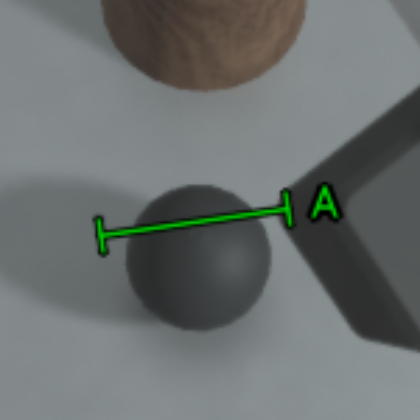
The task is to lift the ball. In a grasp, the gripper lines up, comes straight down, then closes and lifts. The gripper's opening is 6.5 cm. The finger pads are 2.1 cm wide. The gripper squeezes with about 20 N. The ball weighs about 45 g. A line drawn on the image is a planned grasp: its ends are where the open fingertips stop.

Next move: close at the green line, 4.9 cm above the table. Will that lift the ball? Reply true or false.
false
